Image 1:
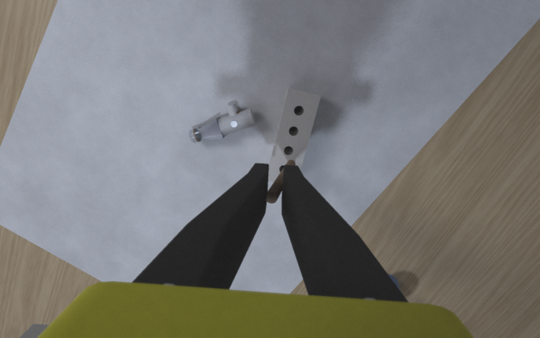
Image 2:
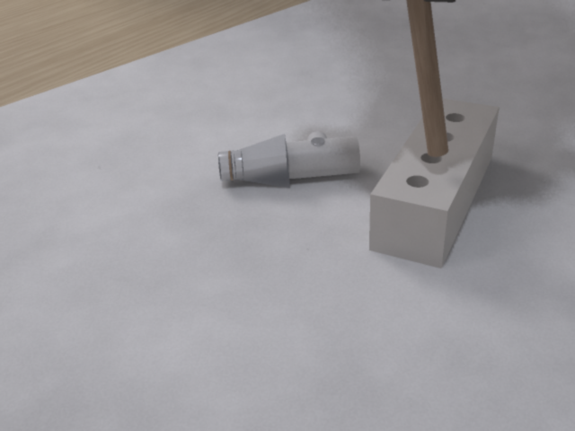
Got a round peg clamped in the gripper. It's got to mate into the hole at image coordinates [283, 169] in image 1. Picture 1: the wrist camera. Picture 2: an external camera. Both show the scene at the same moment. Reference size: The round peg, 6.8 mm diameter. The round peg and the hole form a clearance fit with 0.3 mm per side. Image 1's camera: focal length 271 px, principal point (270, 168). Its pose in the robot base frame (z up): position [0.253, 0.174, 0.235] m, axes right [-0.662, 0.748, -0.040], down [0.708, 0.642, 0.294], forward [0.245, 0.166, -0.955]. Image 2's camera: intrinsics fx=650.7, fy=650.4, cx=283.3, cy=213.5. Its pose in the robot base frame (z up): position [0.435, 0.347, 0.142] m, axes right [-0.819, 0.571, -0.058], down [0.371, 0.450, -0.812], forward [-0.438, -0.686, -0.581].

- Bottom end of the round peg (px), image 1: (291, 163)
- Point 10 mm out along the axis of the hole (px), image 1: (283, 173)
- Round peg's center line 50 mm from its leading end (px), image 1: (278, 185)
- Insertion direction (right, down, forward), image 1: [0.04, -0.29, 0.96]
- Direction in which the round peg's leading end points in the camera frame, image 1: [0.23, -0.28, 0.93]
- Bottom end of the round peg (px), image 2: (438, 151)
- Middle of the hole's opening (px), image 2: (417, 181)
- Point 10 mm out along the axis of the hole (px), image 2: (419, 155)
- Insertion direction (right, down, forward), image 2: [0.06, 0.81, 0.58]
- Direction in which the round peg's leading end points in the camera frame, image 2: [0.24, 0.82, 0.52]
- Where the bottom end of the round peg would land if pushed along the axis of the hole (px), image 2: (436, 171)
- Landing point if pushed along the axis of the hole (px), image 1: (290, 161)
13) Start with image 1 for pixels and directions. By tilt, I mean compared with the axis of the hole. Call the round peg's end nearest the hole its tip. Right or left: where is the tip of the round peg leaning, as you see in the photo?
right
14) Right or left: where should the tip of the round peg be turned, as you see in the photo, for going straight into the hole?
left
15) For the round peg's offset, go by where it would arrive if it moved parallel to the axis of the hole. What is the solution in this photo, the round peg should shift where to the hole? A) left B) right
A
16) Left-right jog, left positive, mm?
6 mm
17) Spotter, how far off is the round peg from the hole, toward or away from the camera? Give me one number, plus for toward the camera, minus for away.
+7 mm
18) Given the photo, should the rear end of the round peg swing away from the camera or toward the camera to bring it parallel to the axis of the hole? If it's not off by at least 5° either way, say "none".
none
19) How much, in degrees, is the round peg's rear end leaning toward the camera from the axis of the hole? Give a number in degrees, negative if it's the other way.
2
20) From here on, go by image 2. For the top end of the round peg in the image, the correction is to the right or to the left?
right
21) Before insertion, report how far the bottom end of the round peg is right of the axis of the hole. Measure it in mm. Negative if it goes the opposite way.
6
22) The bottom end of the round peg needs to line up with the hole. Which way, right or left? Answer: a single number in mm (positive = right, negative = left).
-6
